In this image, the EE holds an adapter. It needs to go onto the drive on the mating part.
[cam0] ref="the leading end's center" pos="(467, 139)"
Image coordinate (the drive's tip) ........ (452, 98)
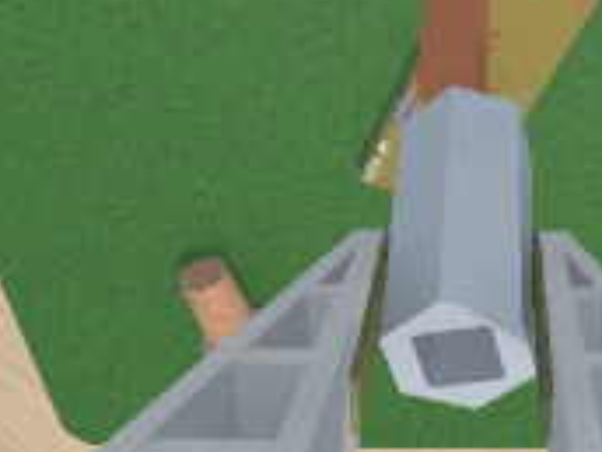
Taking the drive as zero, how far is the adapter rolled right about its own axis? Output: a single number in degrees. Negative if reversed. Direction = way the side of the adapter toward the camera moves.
0
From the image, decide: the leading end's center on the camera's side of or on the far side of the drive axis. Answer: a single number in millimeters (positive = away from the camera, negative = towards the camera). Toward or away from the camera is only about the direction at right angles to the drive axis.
0.1
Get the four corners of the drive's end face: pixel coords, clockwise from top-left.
(415, 78), (476, 67), (489, 117), (430, 127)
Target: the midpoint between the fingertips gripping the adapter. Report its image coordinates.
(461, 254)
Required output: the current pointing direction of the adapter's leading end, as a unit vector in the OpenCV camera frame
[0.01, -0.69, 0.72]
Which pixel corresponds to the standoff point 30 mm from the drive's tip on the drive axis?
(445, 228)
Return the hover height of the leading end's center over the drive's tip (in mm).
10.0
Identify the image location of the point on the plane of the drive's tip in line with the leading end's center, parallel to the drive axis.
(468, 99)
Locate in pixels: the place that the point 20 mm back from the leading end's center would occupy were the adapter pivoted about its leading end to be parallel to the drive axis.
(464, 229)
